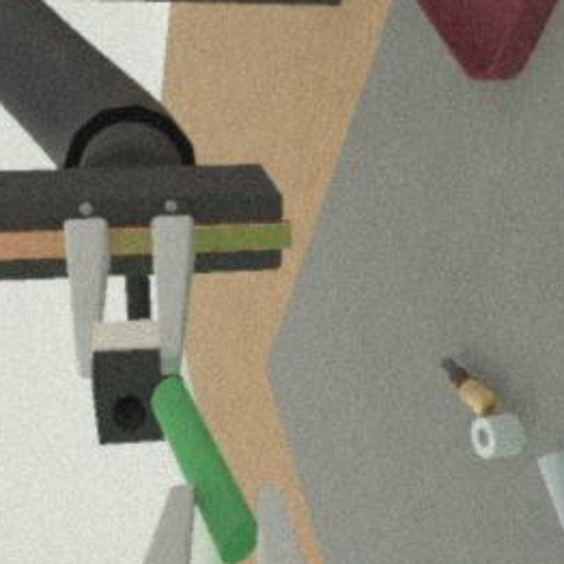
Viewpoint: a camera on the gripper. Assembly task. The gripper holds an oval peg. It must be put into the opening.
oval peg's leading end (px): (168,395)
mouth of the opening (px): (129,414)
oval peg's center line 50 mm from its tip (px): (238,539)
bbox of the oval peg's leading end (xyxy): [151, 375, 184, 414]
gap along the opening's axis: 1 mm
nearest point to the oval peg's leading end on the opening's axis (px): (129,418)
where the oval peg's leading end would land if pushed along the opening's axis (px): (167,391)

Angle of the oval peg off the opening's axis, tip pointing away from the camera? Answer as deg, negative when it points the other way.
+4

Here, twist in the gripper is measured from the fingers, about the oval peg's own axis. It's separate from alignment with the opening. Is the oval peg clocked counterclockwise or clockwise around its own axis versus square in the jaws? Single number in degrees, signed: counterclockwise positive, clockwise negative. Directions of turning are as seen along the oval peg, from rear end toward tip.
-21

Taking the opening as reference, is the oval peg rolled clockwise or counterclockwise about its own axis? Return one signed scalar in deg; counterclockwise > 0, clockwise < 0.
-22

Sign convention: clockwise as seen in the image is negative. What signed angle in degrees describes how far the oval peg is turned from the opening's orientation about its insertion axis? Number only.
-22

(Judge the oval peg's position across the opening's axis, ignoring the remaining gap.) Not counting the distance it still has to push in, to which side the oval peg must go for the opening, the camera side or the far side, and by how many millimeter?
To the far side, 7 mm.
